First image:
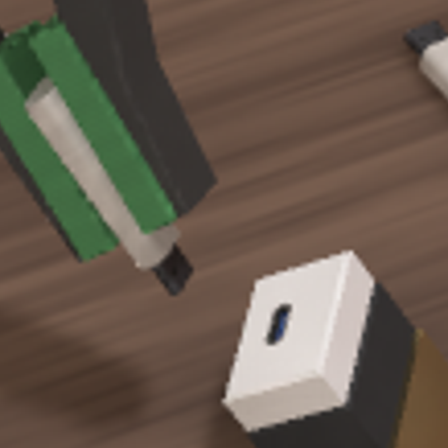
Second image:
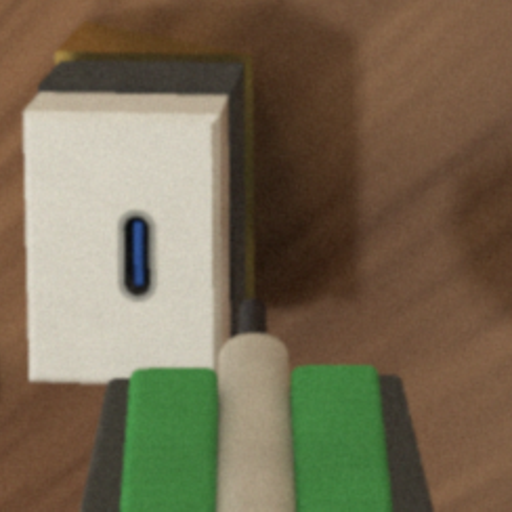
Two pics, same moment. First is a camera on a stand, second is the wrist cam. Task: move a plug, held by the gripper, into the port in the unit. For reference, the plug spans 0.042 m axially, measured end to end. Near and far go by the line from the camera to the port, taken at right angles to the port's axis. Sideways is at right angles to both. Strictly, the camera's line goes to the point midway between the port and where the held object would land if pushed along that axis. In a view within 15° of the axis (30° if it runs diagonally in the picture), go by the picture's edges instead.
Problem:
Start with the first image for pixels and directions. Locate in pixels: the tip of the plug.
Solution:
(182, 283)
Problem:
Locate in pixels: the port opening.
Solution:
(278, 324)
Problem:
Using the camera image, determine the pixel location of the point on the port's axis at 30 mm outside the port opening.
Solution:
(185, 206)
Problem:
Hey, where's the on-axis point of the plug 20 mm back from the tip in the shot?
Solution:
(117, 191)
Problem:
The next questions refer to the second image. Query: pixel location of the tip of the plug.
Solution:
(253, 334)
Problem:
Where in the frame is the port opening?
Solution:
(137, 255)
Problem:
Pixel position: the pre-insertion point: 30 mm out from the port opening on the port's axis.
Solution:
(82, 373)
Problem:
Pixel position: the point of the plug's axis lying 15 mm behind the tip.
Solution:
(255, 435)
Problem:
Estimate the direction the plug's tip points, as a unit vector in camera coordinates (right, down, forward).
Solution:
[0.00, -0.34, 0.94]
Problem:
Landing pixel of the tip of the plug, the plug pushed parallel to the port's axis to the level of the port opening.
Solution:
(264, 288)
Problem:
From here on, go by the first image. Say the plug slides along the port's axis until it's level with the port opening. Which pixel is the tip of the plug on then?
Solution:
(221, 329)
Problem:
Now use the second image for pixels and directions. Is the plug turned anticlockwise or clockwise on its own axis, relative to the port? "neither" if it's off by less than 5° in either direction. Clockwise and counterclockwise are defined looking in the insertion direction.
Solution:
neither
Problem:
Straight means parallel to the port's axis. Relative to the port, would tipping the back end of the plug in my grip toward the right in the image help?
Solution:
No
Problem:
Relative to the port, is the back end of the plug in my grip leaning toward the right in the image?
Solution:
Yes
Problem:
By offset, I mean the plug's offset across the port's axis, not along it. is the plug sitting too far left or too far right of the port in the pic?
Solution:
too far right
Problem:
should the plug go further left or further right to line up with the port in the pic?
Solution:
further left
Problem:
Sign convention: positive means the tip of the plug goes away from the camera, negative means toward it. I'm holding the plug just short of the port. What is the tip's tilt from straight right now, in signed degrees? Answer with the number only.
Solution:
-10
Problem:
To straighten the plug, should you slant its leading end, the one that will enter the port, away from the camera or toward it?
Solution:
away
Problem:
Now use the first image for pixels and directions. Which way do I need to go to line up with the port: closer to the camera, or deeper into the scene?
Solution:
Closer to the camera.
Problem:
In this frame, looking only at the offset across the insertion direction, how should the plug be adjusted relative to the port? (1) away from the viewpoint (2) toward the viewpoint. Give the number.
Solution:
2
